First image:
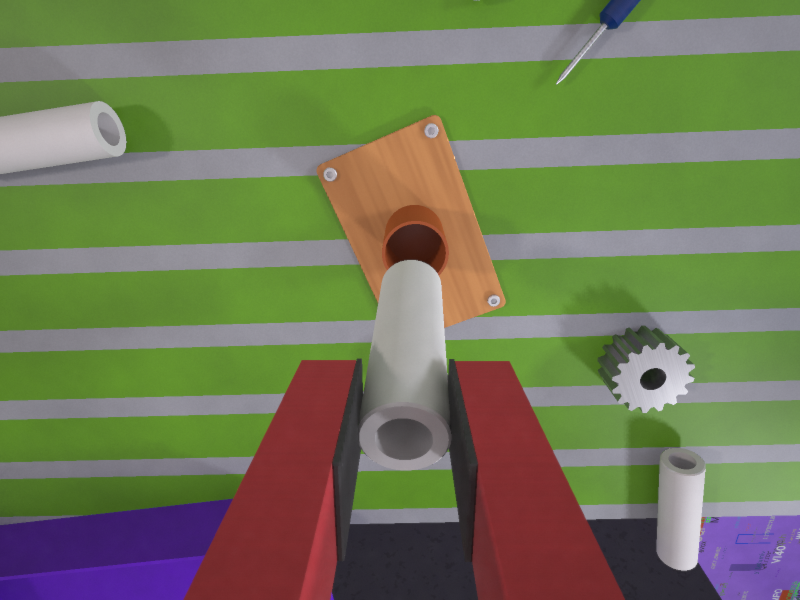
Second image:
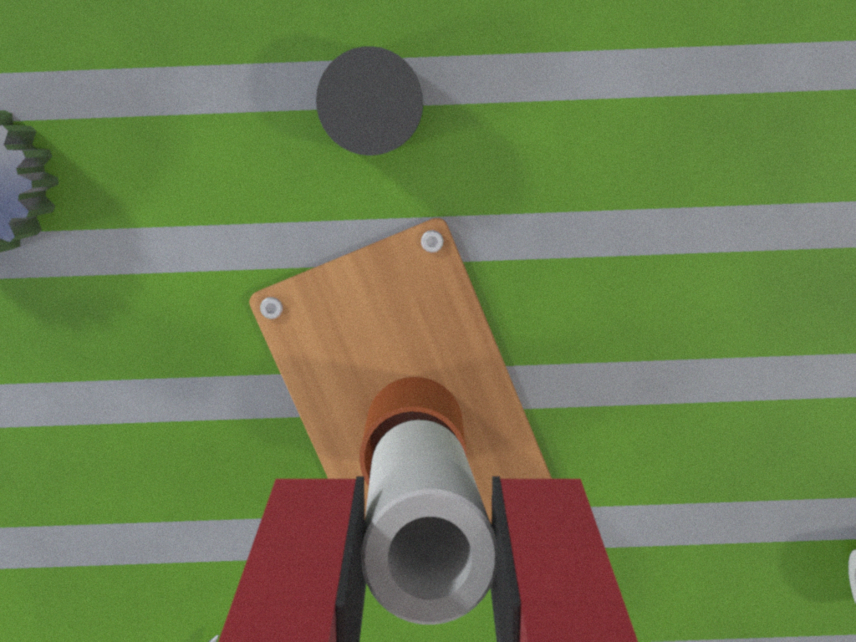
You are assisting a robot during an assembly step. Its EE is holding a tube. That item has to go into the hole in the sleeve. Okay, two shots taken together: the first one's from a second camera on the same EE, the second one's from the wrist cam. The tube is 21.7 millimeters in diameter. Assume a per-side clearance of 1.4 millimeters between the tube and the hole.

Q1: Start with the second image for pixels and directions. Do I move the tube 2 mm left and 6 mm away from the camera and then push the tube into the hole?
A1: Not yet. Swing the tube's back end 7 degrees away from the camera, pivoting on its tip. Then make that move, and push it straight in.

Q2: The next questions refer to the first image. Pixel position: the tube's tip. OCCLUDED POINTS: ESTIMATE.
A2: [411, 287]

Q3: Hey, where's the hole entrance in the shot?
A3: [415, 253]

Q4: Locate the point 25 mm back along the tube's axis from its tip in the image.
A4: [409, 324]

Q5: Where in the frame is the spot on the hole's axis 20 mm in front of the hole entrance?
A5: [416, 270]

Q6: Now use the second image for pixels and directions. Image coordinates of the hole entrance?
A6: [413, 458]

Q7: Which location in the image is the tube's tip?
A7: [419, 467]

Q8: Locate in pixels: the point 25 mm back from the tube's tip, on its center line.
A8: [422, 491]

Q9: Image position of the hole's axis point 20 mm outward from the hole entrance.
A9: [411, 485]

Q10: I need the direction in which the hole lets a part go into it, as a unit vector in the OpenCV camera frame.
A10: [0.00, -0.18, 0.98]

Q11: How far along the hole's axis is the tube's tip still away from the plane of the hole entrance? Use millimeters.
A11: 23 mm

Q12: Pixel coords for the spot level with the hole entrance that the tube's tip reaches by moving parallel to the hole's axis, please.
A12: [420, 437]

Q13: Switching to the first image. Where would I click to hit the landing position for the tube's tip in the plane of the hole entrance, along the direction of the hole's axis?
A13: [410, 266]

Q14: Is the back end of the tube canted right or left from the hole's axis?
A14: Left

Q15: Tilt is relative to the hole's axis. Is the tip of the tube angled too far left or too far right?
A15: Too far right
